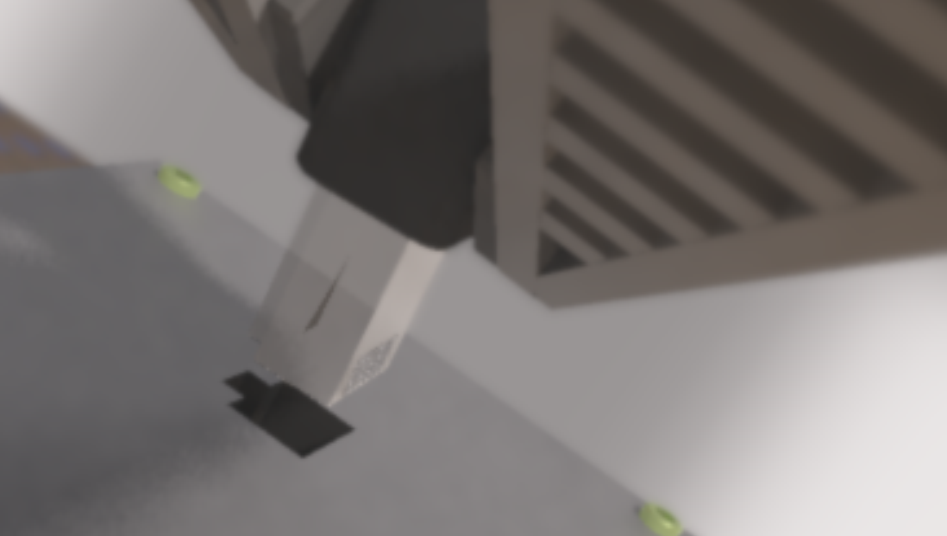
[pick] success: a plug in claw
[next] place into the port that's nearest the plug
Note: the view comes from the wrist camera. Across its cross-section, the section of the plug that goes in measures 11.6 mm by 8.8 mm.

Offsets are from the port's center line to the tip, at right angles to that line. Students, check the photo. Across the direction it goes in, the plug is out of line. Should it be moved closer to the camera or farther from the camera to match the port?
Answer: Farther
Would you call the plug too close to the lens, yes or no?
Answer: Yes
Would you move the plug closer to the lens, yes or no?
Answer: No
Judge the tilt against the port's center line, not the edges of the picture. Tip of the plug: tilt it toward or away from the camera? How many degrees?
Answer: Toward, 4.8°
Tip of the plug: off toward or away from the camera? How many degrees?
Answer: Away, 4.8°
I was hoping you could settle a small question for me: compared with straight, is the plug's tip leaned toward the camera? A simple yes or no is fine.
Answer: No
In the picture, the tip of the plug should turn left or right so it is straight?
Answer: left
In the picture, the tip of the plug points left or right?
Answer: right
